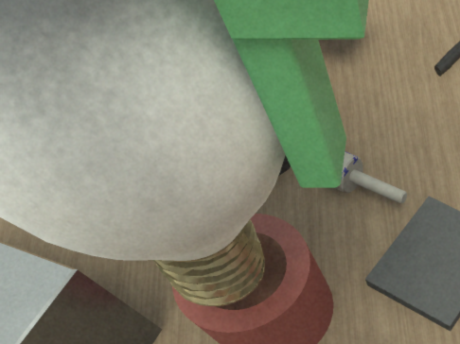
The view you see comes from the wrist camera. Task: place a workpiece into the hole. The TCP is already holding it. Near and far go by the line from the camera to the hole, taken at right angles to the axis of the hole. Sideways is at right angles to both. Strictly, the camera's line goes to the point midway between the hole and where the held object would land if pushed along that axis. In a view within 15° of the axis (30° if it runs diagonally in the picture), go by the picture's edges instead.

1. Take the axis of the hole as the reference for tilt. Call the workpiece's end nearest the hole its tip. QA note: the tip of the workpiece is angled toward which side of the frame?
Left
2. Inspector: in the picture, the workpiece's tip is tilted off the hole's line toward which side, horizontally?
Left
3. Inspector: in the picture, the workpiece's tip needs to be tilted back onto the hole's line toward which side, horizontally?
Right
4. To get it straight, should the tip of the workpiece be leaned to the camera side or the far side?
Lean it 6° to the camera side.
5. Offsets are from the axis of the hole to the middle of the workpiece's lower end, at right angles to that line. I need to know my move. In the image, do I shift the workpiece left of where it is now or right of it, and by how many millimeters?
Right of it, 4.4 mm
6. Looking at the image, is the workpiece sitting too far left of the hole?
Yes
